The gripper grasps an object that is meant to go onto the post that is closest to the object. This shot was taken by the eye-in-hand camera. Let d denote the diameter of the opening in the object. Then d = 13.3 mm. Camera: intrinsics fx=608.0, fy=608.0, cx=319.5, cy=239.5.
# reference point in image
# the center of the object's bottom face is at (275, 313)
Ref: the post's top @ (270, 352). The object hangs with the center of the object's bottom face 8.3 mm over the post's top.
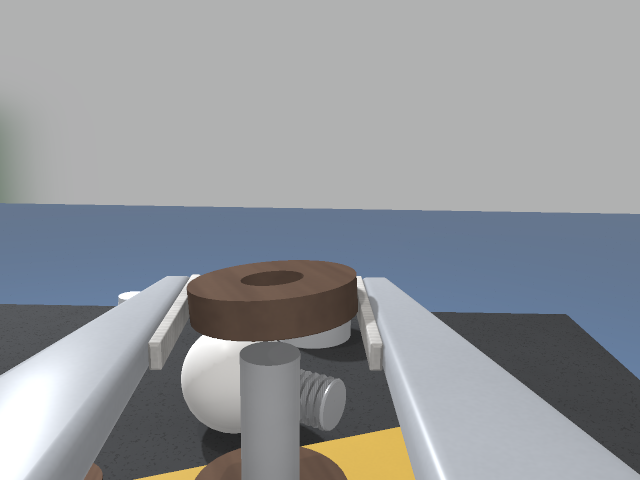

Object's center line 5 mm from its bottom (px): (273, 290)
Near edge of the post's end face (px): (269, 365)
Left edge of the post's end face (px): (239, 353)
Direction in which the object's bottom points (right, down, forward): [0.06, 0.98, 0.17]
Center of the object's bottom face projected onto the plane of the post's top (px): (275, 350)
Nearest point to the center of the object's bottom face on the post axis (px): (269, 316)
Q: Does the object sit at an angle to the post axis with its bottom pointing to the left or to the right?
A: Right
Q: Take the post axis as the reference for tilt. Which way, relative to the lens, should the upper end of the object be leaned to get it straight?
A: Toward the lens
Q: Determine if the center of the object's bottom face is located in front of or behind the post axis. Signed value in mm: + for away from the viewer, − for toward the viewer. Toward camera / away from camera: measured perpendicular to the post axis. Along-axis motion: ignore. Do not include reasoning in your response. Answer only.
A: +1.4
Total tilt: 5 deg
